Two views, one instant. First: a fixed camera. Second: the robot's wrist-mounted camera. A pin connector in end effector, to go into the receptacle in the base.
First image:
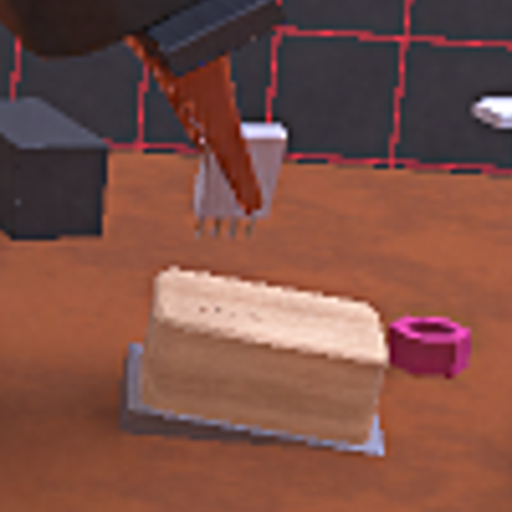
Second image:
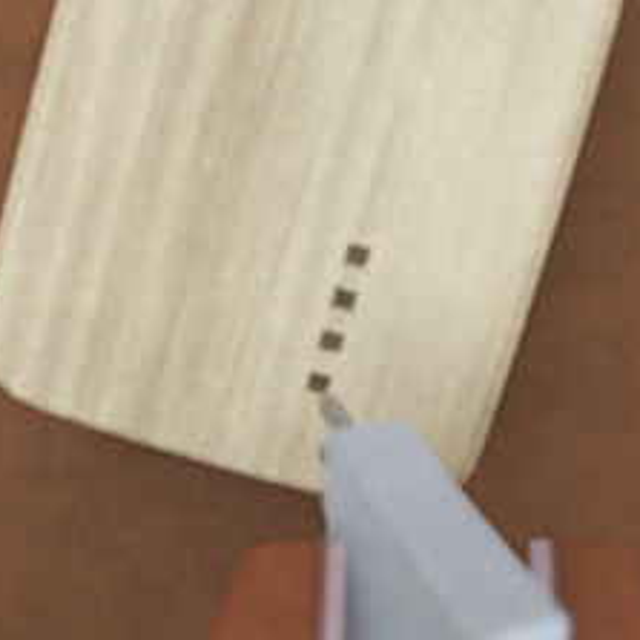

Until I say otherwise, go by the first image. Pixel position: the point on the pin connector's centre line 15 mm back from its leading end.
(237, 179)
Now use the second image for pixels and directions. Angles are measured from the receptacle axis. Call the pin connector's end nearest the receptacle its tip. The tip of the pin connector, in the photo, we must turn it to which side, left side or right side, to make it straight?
right
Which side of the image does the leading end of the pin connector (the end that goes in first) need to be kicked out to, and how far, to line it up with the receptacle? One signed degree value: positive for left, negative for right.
-21°
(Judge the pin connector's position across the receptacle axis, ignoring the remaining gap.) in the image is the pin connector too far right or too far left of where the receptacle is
too far right
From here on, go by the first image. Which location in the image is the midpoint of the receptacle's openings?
(227, 312)
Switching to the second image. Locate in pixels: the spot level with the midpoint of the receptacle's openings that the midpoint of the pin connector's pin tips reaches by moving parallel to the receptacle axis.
(340, 376)
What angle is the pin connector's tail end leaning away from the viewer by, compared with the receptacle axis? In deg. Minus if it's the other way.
3
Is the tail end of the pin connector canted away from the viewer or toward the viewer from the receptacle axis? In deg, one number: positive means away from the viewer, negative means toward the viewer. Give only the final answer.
3
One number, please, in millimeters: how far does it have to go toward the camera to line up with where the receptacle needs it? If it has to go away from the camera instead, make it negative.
+4.3 mm
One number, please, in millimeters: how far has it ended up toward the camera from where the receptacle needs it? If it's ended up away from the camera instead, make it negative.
-4.3 mm
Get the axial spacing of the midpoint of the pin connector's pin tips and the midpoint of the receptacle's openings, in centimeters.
1.61 cm
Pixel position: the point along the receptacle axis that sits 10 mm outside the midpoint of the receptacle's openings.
(329, 374)
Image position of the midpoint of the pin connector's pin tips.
(327, 473)
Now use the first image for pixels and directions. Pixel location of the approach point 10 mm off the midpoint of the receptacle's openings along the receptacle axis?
(237, 266)
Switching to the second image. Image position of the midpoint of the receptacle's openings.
(337, 322)
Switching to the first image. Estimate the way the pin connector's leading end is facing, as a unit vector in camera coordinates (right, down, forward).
[-0.16, 0.80, 0.58]
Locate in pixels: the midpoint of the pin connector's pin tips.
(222, 237)
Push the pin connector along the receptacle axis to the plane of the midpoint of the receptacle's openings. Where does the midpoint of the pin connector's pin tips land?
(208, 311)
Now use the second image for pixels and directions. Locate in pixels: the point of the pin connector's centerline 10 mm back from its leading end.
(383, 560)
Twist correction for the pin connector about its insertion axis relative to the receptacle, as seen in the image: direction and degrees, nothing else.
clockwise 16°
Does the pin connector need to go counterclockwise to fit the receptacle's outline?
No
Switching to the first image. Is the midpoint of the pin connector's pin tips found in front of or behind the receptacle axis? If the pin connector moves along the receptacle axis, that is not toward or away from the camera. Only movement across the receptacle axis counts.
in front
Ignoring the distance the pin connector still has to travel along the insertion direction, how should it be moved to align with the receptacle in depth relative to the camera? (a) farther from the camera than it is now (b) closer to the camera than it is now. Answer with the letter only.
a
